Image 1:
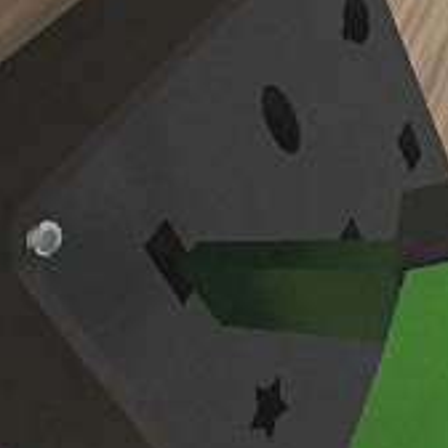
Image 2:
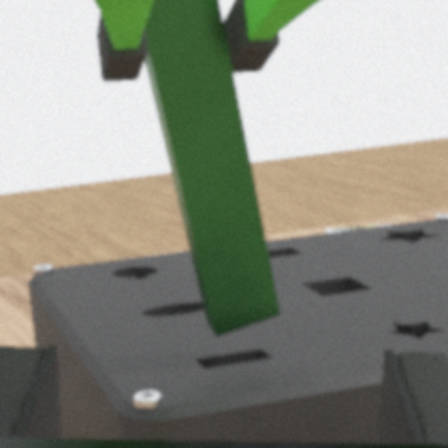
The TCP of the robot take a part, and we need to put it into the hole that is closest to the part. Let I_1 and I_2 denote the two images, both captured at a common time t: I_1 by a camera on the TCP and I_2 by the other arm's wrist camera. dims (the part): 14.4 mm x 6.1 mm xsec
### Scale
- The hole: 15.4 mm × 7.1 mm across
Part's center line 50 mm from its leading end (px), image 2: (194, 94)
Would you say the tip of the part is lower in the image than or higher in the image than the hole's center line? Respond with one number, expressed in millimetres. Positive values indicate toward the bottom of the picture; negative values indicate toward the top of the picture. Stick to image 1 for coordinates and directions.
3
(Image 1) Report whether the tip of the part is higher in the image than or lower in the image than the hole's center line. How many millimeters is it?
Lower, 3 mm
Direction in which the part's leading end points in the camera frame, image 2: [0.19, 0.82, 0.54]
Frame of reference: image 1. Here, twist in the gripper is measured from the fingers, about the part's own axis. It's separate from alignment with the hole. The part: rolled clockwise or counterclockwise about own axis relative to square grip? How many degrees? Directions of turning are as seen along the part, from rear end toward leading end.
Counterclockwise, 7 degrees
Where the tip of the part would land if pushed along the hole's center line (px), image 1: (169, 281)
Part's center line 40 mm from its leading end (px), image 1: (363, 290)
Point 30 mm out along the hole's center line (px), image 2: (226, 220)
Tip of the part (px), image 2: (244, 321)
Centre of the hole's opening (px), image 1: (174, 262)
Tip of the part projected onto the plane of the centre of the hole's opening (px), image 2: (246, 361)
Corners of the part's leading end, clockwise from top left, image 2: (211, 326), (269, 305), (277, 316), (218, 336)
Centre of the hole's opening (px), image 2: (233, 358)
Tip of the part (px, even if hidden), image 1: (208, 283)
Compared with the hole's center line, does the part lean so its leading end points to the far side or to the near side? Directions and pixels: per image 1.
Far side
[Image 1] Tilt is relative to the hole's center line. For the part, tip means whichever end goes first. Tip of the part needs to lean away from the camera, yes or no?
No
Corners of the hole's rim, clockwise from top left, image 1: (166, 218), (203, 276), (182, 305), (143, 246)
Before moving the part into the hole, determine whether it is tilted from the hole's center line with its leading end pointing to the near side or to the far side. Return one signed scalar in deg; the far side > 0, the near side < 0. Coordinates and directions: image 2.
14
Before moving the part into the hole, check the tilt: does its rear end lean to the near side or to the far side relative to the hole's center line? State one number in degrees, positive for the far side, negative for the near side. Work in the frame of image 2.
-14
